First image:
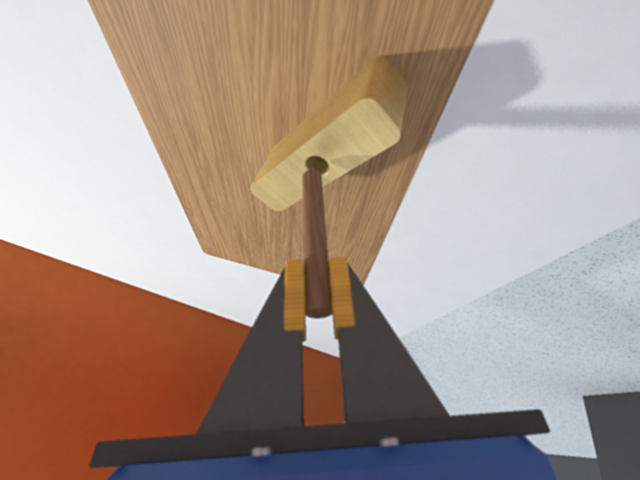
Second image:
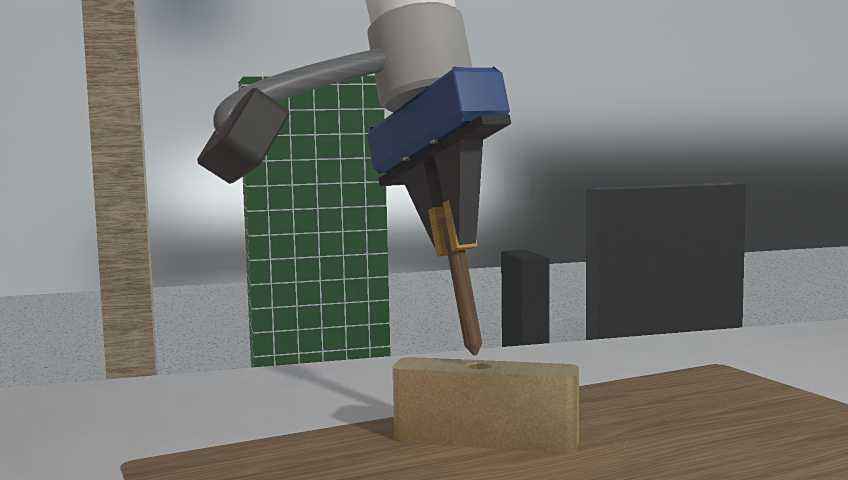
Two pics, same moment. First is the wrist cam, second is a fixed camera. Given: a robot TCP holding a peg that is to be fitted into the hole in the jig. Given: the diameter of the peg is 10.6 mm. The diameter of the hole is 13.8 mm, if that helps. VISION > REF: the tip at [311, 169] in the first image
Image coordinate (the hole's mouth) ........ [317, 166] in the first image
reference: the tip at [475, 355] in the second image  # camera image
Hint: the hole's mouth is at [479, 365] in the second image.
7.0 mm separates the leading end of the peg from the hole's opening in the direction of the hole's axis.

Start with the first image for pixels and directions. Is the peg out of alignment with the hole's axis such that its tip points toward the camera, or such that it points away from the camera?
away
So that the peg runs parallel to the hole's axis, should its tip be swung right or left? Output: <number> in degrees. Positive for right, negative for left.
17
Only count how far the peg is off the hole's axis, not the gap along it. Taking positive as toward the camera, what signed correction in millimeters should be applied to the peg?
-2.7 mm
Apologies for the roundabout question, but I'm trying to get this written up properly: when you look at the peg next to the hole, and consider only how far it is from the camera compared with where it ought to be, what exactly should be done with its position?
Move it farther from the camera
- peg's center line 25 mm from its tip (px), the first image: [313, 202]
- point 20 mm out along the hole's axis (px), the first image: [307, 190]
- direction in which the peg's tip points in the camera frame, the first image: [-0.06, -0.80, 0.60]
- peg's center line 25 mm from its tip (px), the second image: [467, 312]
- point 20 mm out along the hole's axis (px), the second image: [478, 332]
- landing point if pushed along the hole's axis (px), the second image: [475, 367]
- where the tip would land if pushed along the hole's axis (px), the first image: [315, 161]
